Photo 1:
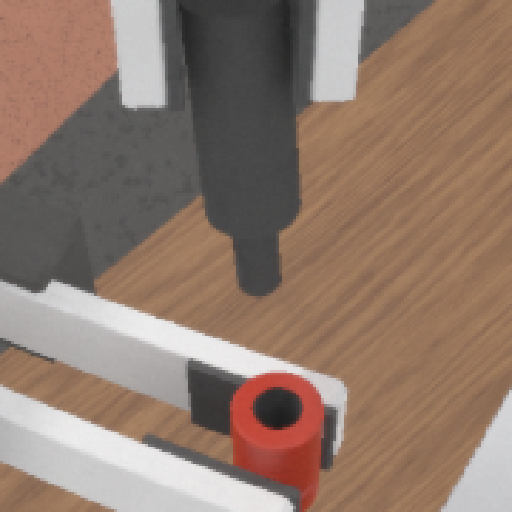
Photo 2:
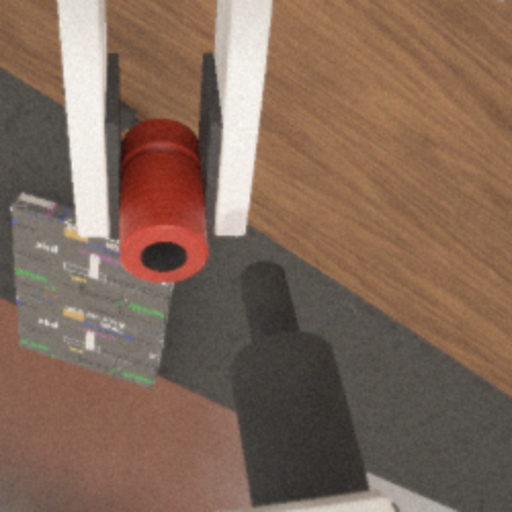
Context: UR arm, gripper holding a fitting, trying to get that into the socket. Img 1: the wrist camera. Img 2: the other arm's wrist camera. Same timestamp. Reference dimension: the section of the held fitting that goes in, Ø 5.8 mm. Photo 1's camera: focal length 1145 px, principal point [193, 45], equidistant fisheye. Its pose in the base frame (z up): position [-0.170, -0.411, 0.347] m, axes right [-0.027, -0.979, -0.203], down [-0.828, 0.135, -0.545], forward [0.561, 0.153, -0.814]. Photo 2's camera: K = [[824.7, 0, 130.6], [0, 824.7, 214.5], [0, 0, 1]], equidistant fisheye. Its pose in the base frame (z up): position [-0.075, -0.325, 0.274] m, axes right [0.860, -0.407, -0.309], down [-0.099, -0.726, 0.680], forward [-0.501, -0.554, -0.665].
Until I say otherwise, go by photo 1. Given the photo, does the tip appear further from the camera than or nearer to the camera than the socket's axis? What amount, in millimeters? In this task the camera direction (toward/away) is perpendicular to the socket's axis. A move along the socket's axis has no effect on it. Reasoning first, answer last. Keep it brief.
Photo 1: tip at [259, 281], socket at [277, 407]
Photo 2: tip at [261, 276], socket at [163, 257]
Let g be the gap along the axis, d the offset away from photo 1's camera, and s the offset to the right in photo 1
s ≈ -2.4 mm
In photo 1 it looks 16.7 mm out along the axis: 0.52 g + 0.85 d + 0.01 s = 16.7
In photo 2 it looks 2.8 mm out along the axis: 0.77 g - 0.23 d + 0.6 s = 2.8
Solving: g = 9.6 mm, d = 13.8 mm
So: 13.8 mm further
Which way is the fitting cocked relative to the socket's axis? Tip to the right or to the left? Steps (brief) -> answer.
Tip at [259, 281]
30 mm back along its center line: [242, 102]
If it were straight, that would be at [256, 117]
The difference has a component of 14.0 px to the left
At about 8.81 px/mm, that's 14.0 / 8.81 = 1.6 mm
Its back end leans asin(1.6 / 30) = 3° that way, so its tip points to the right
So: Right
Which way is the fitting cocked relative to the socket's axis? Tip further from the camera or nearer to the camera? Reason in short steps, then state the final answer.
Tip at [259, 281]
30 mm back along its center line: [242, 102]
If it were straight, that would be at [256, 117]
The difference has a component of 16.5 px further from the camera
At about 6.09 px/mm, that's 16.5 / 6.09 = 2.7 mm
Its back end leans asin(2.7 / 30) = 5° that way, so its tip points nearer to the camera
So: Nearer
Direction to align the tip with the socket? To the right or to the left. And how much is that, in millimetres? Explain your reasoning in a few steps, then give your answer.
Tip at [259, 281], socket at [277, 407]
Gap along the axis ≈ 9.6 mm
Pushed straight in, it lands at [259, 323]
Its miss has a component of 17.7 px to the left
Scale that way ≈ 7.47 px/mm
Offset = 17.7 / 7.47 = 2.4 mm
So: 2.4 mm right
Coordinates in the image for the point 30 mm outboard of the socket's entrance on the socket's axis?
[279, 266]
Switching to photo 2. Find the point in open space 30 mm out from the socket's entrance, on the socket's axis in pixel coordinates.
[169, 455]
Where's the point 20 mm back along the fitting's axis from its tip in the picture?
[291, 410]
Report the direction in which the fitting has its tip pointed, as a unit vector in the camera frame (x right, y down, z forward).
[-0.06, -0.67, 0.74]
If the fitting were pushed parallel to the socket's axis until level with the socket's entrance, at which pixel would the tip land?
[254, 219]
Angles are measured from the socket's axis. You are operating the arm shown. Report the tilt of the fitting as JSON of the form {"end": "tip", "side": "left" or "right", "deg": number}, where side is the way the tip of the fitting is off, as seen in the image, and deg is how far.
{"end": "tip", "side": "left", "deg": 4}
